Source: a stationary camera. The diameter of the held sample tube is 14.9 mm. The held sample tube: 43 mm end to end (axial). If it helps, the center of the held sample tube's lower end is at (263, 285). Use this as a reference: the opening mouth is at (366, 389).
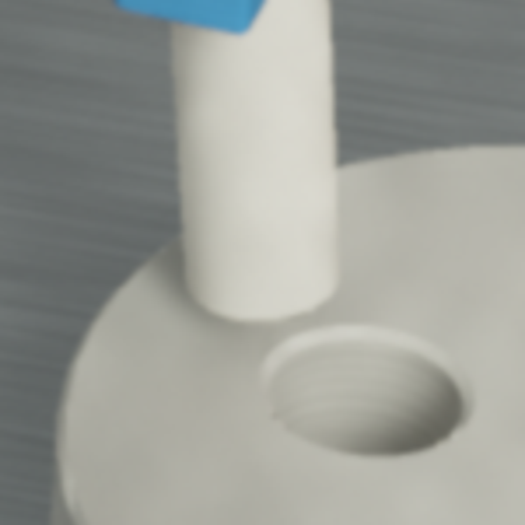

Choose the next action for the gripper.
Tilt the held sample tube's top 7° right and 2° to the near side, pivoting on its tip. Move the held sample tube 11.0 mm right and 11.0 mm to the near side. Then push it straight in.
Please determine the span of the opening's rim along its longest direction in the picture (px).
197 px
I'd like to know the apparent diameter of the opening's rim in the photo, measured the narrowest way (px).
117 px
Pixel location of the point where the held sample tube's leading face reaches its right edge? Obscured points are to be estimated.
(332, 285)
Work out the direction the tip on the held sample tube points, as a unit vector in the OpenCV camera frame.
[0.06, 0.87, 0.49]
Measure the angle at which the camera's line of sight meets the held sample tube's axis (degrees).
57°
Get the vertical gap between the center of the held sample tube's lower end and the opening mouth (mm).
3.0 mm
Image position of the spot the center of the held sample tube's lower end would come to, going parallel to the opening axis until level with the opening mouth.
(260, 310)
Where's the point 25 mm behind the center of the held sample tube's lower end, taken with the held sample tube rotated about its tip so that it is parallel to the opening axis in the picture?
(284, 70)
